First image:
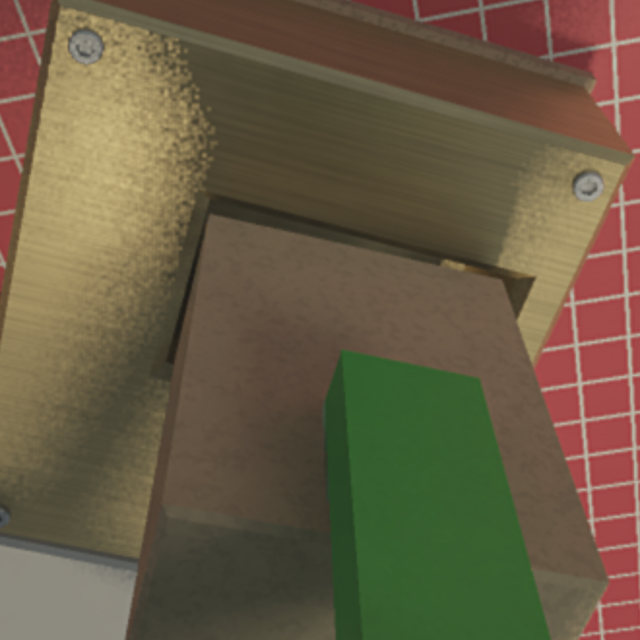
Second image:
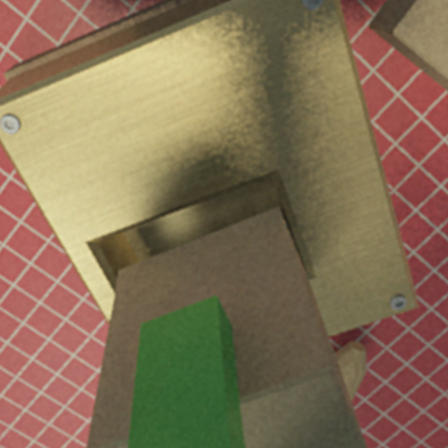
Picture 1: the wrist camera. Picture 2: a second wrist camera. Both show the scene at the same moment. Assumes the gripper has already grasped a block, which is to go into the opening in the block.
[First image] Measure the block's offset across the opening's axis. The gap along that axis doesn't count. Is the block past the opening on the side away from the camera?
No
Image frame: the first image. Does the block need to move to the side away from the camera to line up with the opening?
Yes
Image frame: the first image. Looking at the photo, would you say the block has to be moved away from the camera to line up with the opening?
Yes
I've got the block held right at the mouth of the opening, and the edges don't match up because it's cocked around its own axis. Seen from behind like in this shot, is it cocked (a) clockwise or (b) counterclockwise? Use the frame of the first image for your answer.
b
